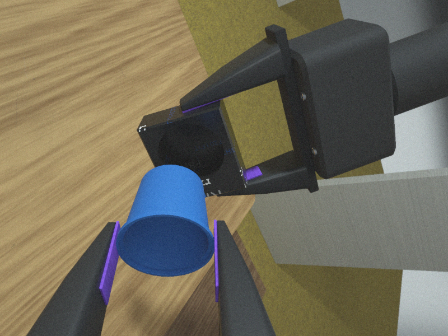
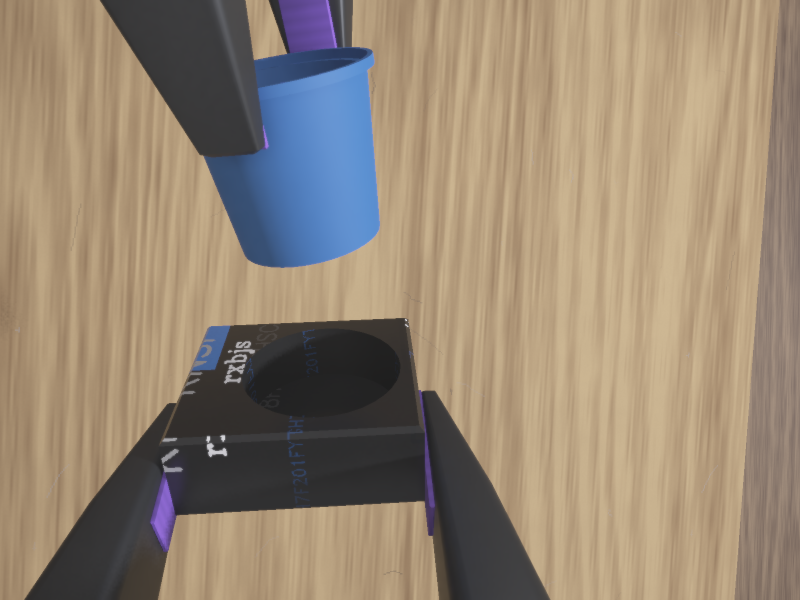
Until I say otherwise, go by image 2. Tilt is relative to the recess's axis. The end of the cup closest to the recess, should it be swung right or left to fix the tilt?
It should be swung left.

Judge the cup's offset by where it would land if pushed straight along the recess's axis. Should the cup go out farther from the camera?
No

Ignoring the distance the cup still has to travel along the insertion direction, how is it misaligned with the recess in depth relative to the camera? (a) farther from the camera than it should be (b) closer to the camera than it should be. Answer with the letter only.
a

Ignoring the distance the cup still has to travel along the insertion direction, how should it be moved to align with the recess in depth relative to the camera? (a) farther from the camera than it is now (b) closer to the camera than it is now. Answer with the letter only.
b
